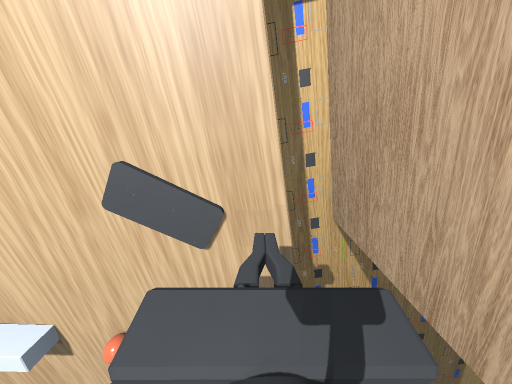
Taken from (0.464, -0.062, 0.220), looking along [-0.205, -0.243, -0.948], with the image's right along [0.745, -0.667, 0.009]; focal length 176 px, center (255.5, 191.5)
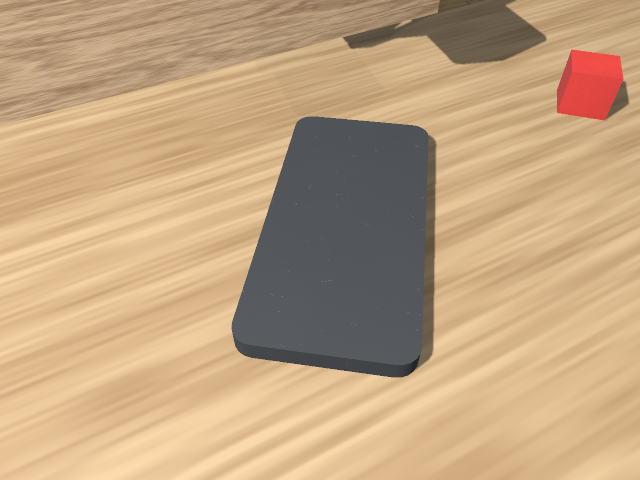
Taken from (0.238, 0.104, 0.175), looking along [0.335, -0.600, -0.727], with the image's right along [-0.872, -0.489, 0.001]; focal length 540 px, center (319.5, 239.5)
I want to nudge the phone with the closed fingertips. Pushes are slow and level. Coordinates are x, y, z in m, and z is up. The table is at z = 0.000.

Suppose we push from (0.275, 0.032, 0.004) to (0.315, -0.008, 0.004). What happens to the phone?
It slides, and turns clockwise by about 10° (seen from above).
